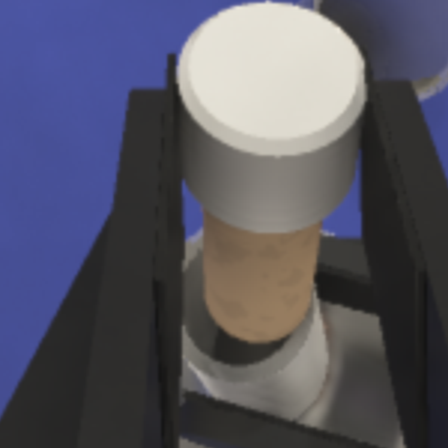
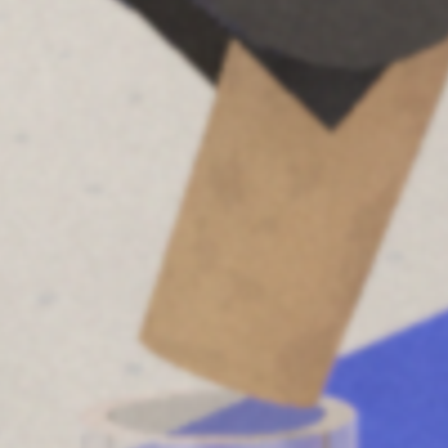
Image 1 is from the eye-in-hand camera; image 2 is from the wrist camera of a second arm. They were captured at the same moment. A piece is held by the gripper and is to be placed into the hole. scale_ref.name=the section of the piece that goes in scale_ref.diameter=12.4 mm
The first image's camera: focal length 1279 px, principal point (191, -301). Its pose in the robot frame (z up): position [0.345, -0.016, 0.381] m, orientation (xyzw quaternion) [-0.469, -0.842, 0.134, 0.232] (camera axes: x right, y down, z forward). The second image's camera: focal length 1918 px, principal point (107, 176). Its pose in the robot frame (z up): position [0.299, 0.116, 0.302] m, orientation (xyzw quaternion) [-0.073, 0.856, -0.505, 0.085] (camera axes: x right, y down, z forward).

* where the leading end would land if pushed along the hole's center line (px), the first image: (259, 296)
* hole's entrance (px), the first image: (239, 297)
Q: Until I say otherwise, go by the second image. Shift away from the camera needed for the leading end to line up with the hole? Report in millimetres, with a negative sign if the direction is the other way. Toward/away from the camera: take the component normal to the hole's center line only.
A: 2
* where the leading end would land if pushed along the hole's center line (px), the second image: (228, 420)
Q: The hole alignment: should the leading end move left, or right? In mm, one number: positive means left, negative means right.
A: 1
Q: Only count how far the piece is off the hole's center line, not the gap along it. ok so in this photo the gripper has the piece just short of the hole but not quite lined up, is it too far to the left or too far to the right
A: too far to the right
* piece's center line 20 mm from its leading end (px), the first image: (265, 177)
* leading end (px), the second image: (227, 368)
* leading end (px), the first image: (257, 290)
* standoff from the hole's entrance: 3 mm
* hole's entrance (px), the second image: (216, 413)
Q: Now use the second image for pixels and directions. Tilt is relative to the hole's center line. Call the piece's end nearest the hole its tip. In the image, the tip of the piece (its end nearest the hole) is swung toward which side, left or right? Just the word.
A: left
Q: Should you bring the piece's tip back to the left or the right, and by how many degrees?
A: The right, 21°
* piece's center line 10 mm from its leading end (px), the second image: (284, 211)
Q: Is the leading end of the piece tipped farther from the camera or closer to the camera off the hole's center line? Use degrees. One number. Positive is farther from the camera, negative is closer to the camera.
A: 1
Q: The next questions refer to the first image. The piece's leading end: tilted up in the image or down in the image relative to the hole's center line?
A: down
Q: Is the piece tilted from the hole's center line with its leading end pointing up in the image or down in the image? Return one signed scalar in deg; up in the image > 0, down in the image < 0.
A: -19
